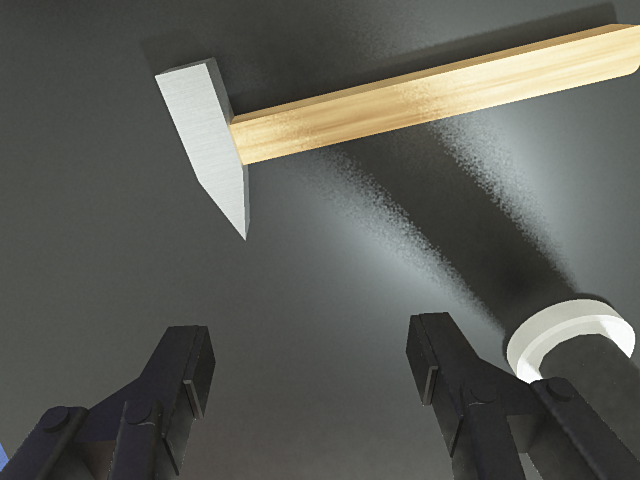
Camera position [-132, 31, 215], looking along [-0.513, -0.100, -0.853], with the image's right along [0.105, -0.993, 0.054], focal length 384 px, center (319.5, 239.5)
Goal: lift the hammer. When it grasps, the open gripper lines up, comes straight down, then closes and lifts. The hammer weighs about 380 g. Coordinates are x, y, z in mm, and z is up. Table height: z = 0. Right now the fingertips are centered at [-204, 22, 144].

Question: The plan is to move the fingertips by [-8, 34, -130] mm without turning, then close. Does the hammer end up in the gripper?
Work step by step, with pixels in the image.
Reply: Open fingertips: [192, 172] and [284, 169]
Their height above the table: 14 mm
Way in: clear.
The fingers overlap it by 10 mm from their tips.
Width at the pads: 24 mm
Once gripped, the pads press on it about 5° from head-on.
Weight: about 380 g
Center of mass: [240, 135], 20 mm horizontally from the middle of where it's gripped
The pads can hold that.
Answer: Yes
